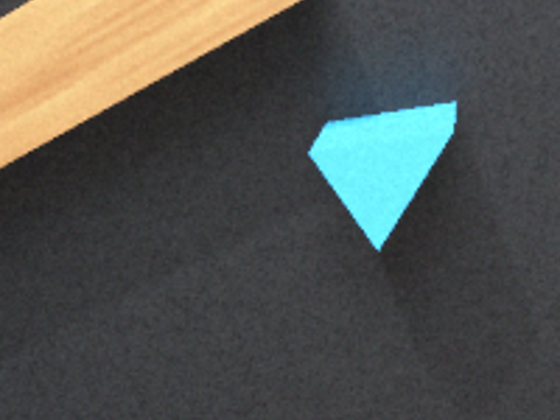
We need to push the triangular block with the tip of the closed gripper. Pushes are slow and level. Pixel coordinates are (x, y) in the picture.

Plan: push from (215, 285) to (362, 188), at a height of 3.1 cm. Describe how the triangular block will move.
It slides along with almost no turn.
